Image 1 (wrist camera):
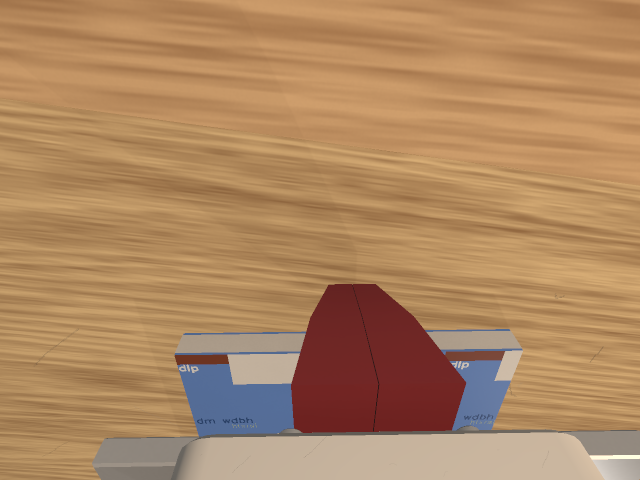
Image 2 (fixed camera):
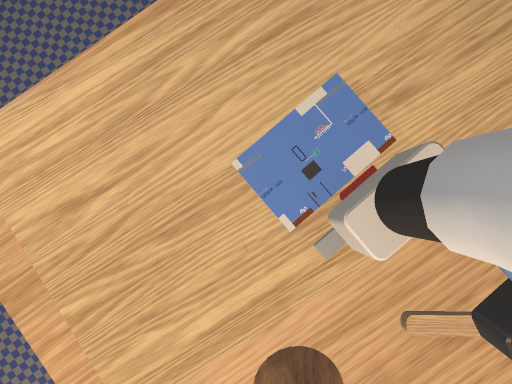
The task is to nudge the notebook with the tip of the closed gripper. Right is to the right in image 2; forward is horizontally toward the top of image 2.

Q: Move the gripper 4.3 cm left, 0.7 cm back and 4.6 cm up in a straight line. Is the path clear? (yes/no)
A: yes
